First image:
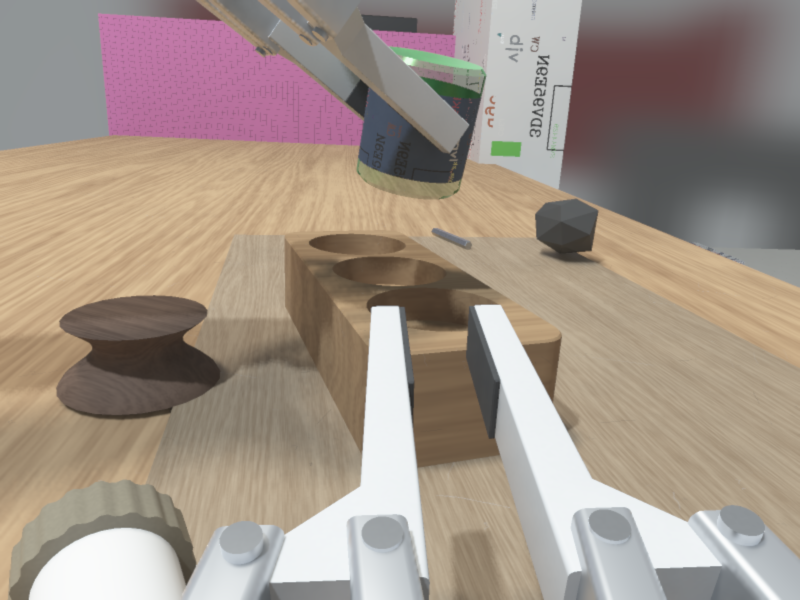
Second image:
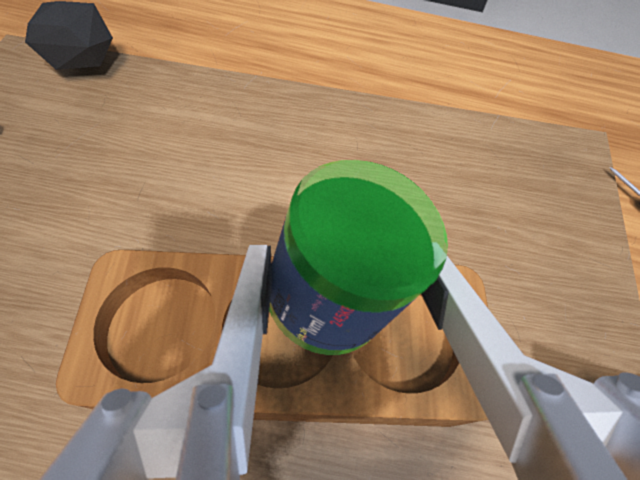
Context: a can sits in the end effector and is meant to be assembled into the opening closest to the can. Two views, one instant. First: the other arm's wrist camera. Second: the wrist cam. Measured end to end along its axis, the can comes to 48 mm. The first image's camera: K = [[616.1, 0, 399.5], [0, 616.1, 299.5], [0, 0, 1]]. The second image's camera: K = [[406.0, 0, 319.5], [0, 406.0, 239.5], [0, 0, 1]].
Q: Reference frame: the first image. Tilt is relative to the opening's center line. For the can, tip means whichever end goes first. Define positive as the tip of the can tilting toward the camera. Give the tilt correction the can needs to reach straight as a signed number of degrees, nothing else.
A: 9.4

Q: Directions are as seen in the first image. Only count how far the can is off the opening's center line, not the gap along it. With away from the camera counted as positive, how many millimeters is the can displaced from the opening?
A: -16.2 mm

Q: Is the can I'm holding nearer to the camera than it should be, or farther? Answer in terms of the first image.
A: It's nearer than it should be.

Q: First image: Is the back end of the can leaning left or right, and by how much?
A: Right, 8.0°

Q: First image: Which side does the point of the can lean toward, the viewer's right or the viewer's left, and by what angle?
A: The viewer's left, 8.0°

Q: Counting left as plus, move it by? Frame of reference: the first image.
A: 5.7 mm
